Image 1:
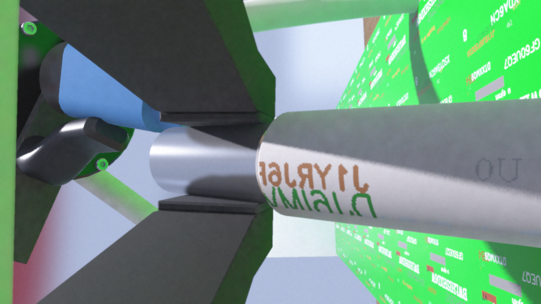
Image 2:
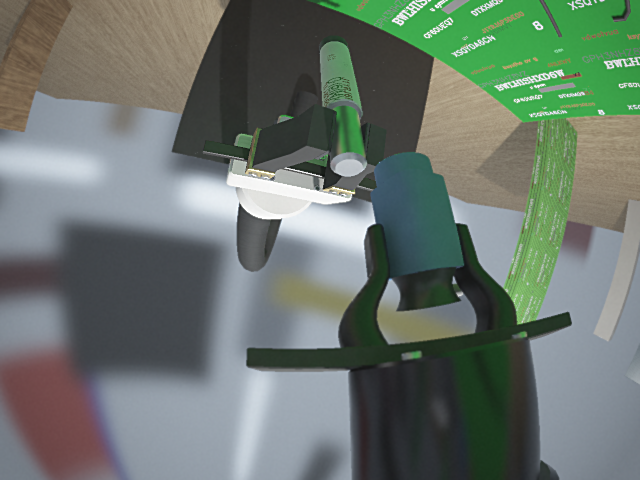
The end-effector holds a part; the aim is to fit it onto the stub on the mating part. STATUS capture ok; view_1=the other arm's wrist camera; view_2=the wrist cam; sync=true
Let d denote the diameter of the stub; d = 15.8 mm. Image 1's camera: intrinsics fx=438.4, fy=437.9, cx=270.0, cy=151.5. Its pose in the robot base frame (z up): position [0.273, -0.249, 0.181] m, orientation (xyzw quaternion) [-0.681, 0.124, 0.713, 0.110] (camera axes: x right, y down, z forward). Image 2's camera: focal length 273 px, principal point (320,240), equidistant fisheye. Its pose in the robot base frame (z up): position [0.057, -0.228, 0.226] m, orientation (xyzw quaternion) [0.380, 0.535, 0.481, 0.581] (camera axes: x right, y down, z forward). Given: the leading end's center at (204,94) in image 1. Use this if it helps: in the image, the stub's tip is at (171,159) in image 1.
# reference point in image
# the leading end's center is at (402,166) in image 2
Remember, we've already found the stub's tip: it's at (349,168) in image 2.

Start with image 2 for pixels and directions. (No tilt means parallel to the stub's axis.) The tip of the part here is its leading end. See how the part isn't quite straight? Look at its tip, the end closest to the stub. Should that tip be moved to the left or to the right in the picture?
Right
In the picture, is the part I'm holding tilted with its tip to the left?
Yes
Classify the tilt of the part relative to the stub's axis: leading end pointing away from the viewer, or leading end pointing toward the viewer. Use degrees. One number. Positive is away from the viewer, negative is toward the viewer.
-11
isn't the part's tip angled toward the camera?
yes
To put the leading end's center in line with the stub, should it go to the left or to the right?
left
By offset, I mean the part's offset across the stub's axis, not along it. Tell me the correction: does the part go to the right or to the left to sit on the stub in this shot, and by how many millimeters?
To the left, 22 millimeters
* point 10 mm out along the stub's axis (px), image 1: (146,158)
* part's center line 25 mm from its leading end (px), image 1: (141,86)
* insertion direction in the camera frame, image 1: [0.79, 0.01, -0.62]
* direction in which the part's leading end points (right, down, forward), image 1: [0.85, 0.16, -0.51]
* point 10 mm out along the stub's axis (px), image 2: (351,187)
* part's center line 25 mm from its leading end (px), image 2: (415,223)
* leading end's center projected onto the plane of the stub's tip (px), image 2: (400,161)
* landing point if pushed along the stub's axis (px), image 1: (212,93)
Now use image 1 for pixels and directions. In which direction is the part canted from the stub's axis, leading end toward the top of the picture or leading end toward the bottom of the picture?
down
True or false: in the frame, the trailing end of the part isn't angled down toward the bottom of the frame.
True
